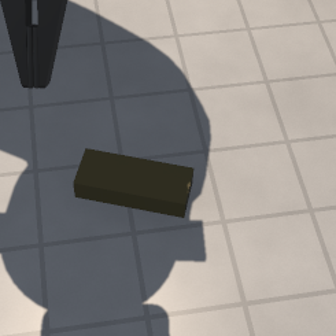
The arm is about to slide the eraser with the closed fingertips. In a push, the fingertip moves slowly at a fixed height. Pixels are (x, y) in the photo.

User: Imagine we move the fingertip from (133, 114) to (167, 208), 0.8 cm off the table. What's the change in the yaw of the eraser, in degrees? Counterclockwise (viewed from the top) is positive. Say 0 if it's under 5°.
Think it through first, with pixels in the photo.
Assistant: In the photo, it goes mostly down.
The center of mass is at (134, 182).
The push's line passes right of the center of mass.
Pushing down, right of the center of mass, turns it clockwise.
Answer: -41
